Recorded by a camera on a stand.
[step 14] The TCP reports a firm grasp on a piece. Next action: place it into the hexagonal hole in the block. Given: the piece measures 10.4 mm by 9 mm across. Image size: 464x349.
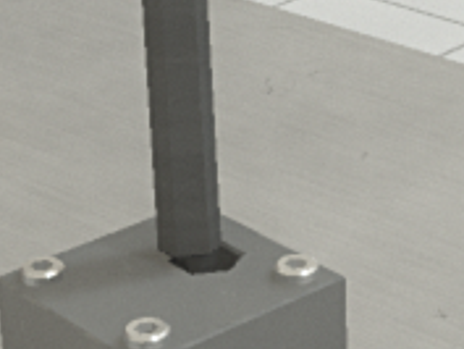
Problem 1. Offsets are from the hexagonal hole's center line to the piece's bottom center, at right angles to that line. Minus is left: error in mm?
-2.6 mm
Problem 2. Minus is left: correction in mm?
2.6 mm
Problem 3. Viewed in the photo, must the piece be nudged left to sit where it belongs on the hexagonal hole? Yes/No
No
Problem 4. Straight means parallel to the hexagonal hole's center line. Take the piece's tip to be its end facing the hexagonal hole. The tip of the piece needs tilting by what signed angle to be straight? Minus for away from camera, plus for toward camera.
-9°
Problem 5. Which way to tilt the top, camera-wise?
Toward the camera.
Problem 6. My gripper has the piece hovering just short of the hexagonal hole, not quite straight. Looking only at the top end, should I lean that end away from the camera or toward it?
Toward the camera.
